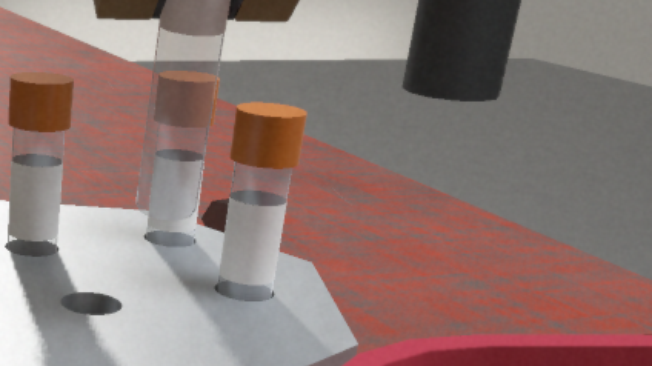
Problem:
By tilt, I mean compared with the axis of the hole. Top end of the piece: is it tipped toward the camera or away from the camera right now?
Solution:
toward

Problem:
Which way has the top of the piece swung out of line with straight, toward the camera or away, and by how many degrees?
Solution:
Toward the camera, 5°

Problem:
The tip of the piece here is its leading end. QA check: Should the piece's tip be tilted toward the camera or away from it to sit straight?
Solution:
The tip should be tilted 5° toward the camera.

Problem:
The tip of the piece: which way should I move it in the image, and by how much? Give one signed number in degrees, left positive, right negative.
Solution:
-2°

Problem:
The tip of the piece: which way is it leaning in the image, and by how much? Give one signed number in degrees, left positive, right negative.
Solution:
2°

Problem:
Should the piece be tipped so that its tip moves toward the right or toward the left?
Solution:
Its tip should move toward the right.

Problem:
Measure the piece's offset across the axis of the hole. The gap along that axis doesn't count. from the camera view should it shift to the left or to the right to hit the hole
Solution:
to the left

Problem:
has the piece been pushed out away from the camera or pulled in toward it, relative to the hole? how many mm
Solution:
pulled in toward the camera, 3.8 mm

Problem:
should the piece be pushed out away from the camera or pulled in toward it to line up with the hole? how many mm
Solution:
pushed out away from the camera, 3.8 mm
